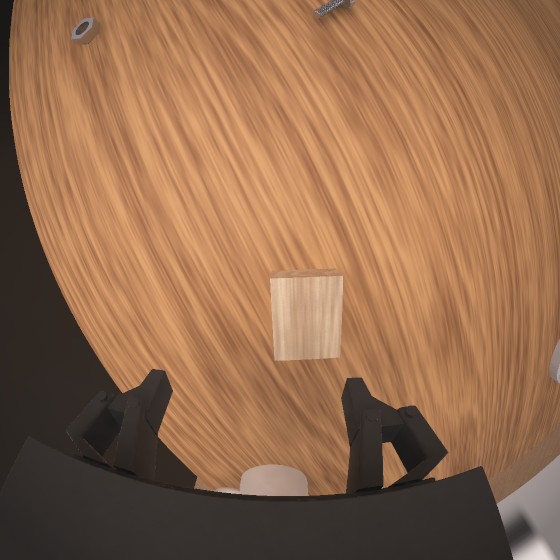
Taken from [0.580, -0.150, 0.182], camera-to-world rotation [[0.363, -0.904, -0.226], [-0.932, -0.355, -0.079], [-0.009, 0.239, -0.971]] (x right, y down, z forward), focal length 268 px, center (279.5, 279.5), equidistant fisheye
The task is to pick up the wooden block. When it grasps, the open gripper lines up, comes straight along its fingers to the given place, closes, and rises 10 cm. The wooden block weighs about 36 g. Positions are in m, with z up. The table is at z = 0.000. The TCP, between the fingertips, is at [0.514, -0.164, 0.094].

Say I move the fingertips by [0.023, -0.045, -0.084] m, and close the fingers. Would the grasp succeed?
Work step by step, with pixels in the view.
Open fingertips: [285, 307] and [387, 307]
Their height above the table: 0.010 m
Way in: a finger hits the wooden block at [284, 329].
Answer: No
